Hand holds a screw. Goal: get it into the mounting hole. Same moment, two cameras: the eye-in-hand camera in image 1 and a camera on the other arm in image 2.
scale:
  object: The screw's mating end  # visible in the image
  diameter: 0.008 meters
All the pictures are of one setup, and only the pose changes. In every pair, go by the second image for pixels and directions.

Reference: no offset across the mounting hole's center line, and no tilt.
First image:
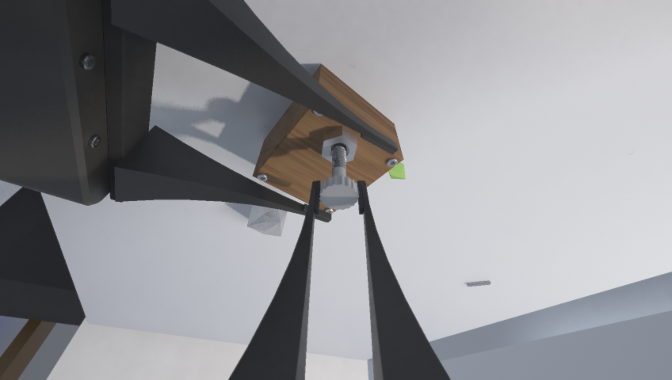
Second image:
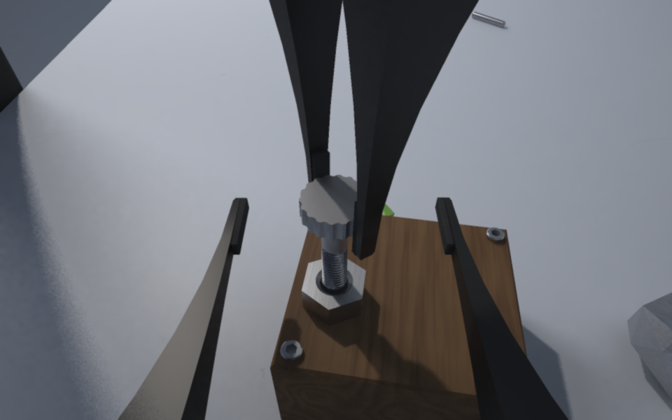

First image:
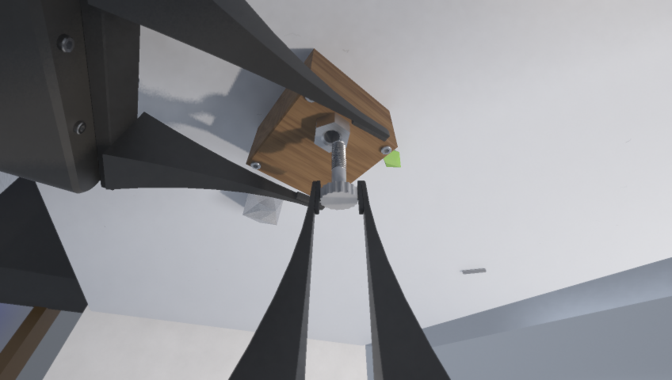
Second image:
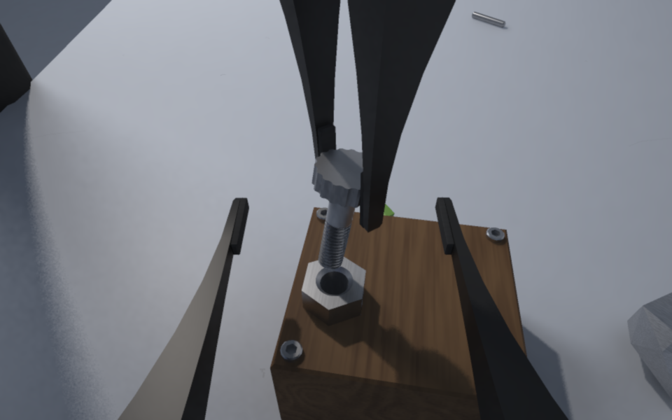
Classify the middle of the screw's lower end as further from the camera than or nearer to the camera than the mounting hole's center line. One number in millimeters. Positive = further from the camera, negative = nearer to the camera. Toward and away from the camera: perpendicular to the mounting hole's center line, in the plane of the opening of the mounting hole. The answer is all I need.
4
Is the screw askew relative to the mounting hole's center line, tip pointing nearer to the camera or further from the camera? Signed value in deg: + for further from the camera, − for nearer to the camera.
-5
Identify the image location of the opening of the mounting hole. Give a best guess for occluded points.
(334, 280)
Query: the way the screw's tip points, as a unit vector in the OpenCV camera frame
[-0.16, 0.76, 0.63]

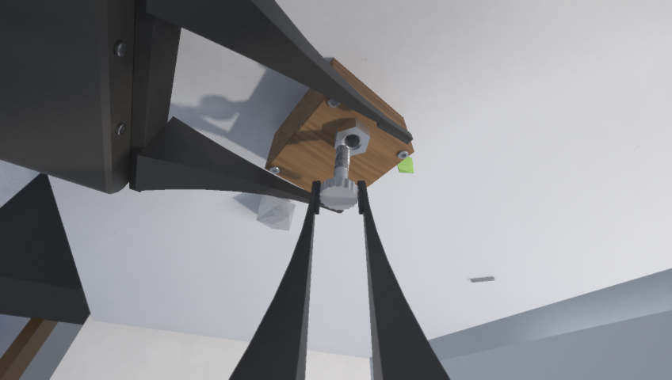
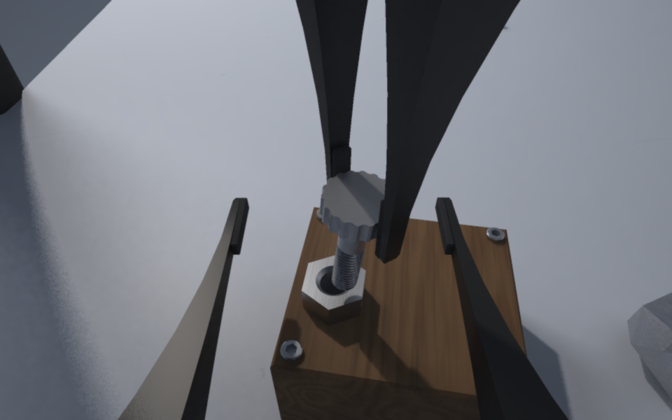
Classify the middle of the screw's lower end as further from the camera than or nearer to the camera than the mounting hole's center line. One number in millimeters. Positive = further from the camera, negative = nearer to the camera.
-4
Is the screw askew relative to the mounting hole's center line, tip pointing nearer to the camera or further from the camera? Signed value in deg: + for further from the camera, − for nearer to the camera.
2
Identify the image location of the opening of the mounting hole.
(334, 280)
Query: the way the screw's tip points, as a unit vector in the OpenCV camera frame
[-0.09, 0.67, 0.73]

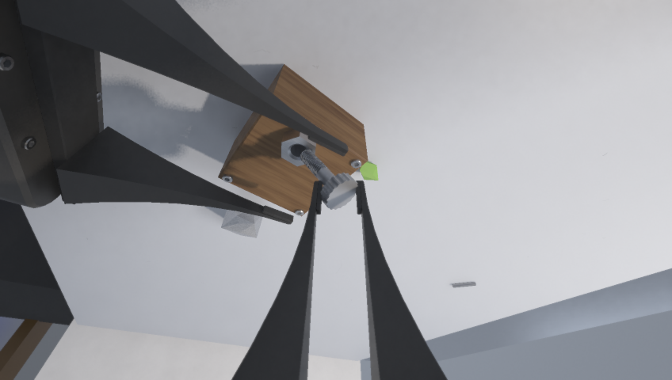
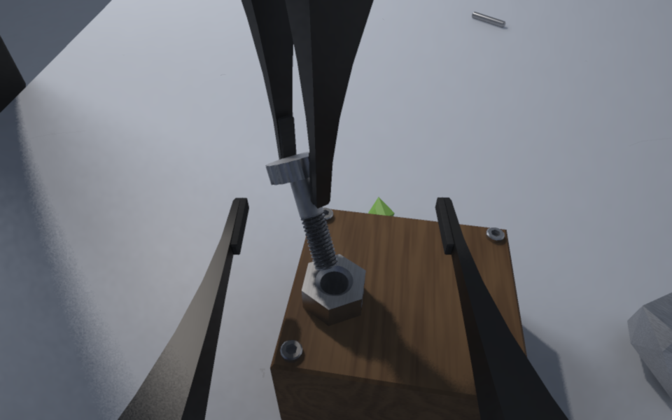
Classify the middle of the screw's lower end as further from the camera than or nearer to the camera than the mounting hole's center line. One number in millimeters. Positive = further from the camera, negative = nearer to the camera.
4
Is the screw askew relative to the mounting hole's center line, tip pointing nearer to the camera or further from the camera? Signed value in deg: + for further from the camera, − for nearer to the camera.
-32
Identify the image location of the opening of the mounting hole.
(334, 280)
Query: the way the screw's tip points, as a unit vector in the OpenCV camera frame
[0.26, 0.94, 0.23]

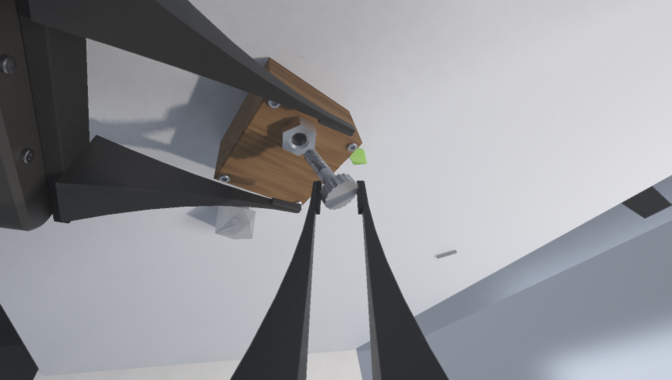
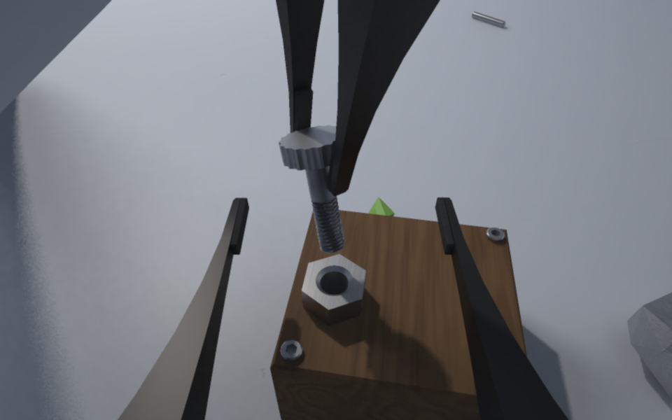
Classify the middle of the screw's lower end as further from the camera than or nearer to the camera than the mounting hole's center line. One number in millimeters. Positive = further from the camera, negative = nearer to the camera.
5
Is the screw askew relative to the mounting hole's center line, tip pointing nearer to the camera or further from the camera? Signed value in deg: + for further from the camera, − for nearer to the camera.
-17
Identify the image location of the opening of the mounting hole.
(334, 280)
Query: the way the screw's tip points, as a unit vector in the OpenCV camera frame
[0.14, 0.87, 0.47]
